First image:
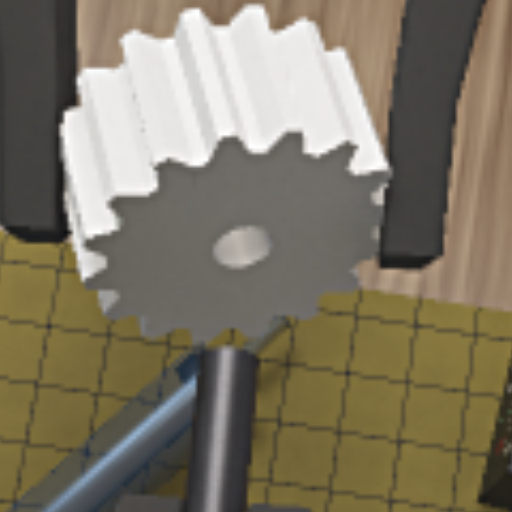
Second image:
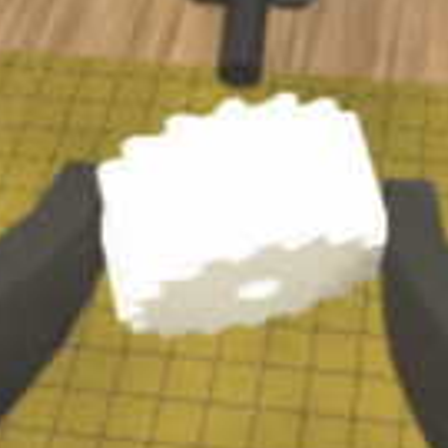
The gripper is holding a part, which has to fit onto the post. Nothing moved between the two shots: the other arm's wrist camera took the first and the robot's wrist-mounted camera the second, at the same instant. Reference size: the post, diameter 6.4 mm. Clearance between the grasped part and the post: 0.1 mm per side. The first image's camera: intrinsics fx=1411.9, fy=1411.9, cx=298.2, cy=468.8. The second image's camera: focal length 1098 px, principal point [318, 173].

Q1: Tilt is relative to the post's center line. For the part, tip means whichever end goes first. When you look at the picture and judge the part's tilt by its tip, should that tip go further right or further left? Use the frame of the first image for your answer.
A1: The tip should go further left.

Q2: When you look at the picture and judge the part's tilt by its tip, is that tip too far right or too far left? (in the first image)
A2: The tip is too far right.

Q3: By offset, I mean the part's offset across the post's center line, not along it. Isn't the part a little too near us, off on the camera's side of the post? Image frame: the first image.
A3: No

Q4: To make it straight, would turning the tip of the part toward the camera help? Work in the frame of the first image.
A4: No

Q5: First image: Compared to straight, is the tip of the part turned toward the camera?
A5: Yes
